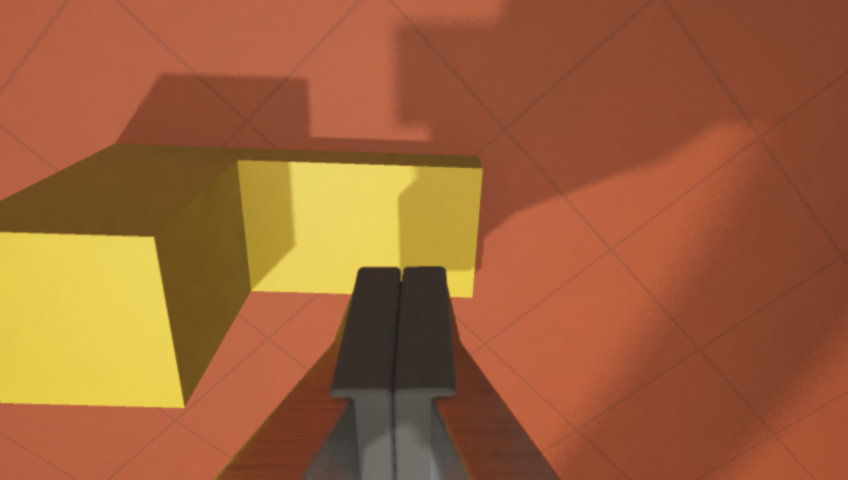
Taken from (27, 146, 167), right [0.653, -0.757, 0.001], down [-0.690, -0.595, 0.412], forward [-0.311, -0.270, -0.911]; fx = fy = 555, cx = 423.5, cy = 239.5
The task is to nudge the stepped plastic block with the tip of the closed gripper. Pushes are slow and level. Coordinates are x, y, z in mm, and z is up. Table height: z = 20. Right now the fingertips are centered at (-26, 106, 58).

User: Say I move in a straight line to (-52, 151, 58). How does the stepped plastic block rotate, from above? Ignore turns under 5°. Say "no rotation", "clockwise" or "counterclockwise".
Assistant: no rotation

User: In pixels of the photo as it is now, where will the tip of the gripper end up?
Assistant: (174, 272)

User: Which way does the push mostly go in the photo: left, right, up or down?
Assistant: left

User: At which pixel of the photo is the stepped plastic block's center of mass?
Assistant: (206, 247)

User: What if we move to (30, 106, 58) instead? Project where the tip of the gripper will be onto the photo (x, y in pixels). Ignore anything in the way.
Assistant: (586, 122)

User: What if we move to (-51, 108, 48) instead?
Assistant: (339, 348)
